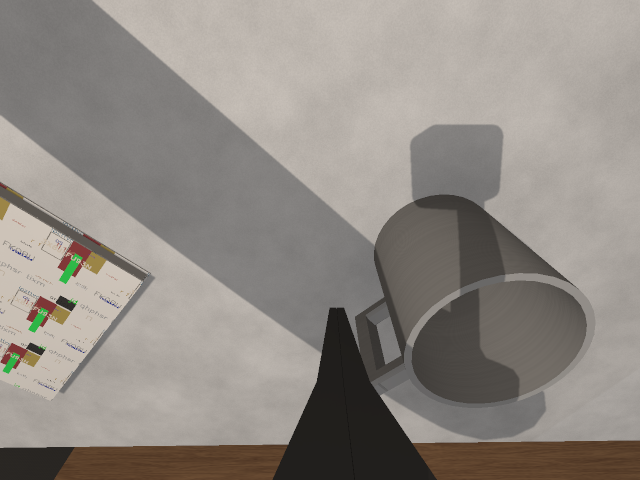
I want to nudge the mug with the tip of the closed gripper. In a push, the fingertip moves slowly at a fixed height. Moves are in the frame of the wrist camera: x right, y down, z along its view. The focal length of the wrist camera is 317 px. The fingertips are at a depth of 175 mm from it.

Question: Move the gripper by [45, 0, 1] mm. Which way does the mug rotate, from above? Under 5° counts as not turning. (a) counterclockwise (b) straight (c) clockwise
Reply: b
